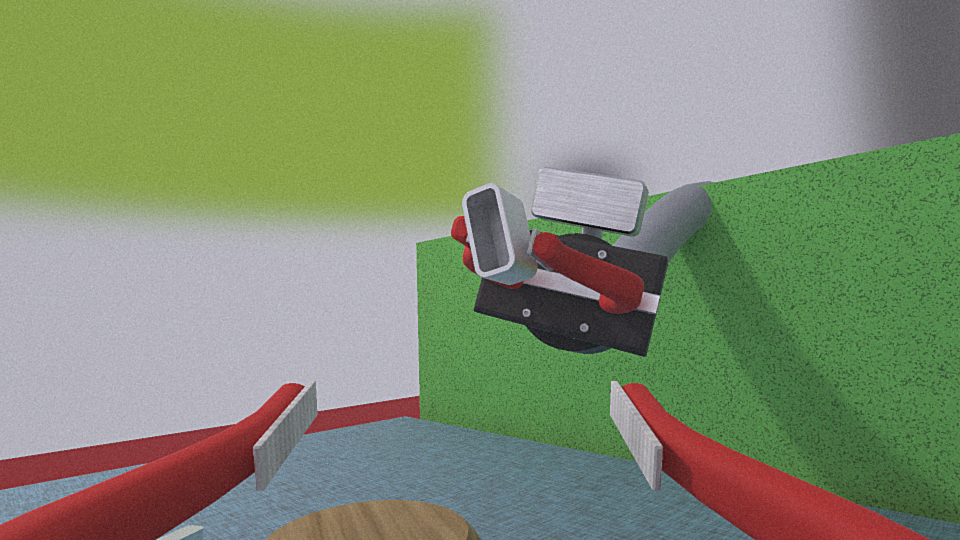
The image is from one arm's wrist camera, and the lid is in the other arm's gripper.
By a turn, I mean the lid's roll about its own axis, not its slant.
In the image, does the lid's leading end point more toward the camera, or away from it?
Toward
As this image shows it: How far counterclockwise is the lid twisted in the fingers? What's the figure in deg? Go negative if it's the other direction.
28
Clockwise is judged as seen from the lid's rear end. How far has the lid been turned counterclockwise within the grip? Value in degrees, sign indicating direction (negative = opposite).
-28
